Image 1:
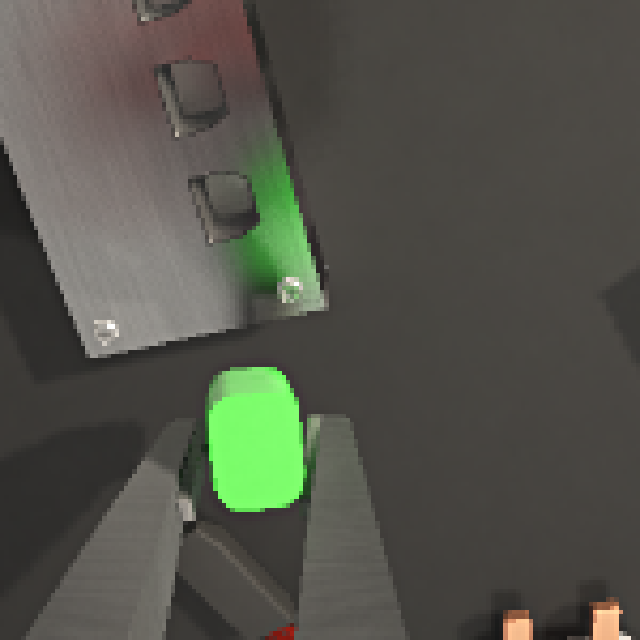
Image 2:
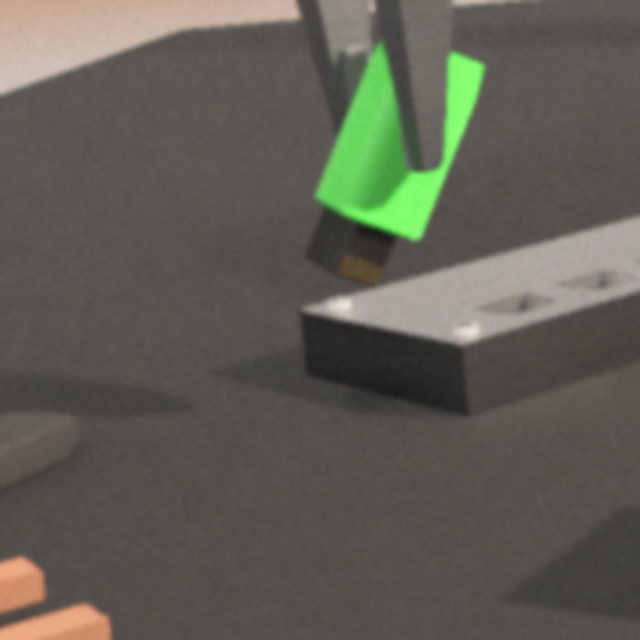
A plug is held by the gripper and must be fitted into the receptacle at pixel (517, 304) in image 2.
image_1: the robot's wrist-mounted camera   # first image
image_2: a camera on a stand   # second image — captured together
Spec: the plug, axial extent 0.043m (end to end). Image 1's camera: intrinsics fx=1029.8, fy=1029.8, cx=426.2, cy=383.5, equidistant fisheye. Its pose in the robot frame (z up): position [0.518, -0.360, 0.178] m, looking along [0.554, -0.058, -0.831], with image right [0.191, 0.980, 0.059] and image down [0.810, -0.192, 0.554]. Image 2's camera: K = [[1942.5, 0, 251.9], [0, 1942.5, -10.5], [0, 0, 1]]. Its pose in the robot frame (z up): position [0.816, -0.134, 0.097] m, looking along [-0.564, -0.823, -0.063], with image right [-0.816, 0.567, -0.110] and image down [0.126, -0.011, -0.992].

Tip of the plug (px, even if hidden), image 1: (250, 412)
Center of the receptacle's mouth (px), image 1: (226, 205)
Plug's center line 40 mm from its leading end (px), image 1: (255, 448)
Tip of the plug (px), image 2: (344, 274)
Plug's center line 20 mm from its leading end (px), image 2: (387, 167)
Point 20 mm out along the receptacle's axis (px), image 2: (506, 196)
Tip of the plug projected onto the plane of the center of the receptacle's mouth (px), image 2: (352, 345)
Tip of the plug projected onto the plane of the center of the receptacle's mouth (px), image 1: (255, 374)
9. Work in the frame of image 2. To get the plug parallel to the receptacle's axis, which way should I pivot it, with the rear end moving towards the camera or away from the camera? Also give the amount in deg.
Towards, 6 degrees
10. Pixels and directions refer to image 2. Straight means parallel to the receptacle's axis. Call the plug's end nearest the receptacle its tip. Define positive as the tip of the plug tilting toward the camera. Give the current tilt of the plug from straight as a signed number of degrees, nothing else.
6
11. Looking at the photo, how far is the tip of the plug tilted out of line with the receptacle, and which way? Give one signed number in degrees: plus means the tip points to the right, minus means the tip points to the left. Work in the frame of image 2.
-28°
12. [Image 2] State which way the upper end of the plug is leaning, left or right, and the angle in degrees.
Right, 28 degrees
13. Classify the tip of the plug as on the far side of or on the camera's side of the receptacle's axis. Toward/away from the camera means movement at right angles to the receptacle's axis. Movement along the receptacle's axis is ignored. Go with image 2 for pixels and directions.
Camera's side
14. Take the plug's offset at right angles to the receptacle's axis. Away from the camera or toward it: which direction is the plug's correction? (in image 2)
Away from the camera.
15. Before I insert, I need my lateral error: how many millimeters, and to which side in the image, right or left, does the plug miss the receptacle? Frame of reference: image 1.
11.4 mm, right
